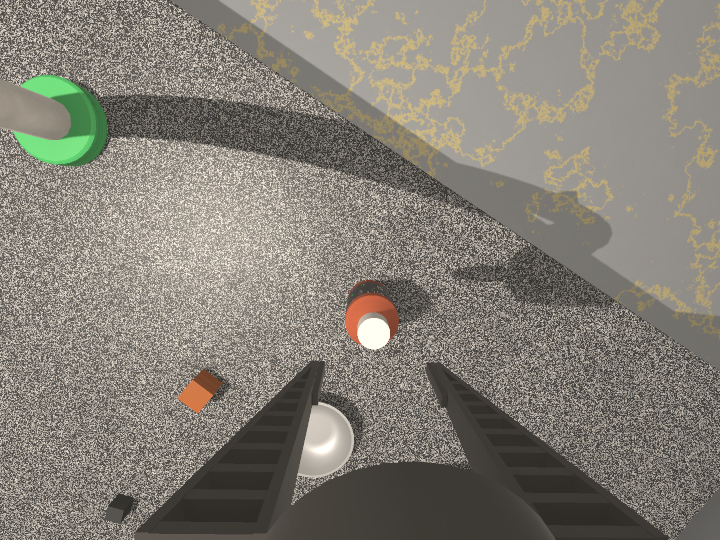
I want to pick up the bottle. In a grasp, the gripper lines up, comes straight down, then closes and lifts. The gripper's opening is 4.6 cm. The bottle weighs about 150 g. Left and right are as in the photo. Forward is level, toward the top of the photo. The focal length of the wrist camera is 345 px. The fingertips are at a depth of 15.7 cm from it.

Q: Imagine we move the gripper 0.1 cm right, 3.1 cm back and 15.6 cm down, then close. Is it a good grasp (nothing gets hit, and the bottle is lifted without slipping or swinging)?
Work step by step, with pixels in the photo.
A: Open fingertips: (341, 327) and (391, 328)
Their height above the table: 9.9 cm
Way in: clear.
The fingers overlap it by 2.1 cm from their tips.
Width at the pads: 2.9 cm
Once gripped, the pads press on it about 20° from head-on.
Weight: about 150 g
Center of mass: (370, 312), 0.1 cm horizontally from the middle of where it's gripped
The pads can hold that.
Answer: Yes.
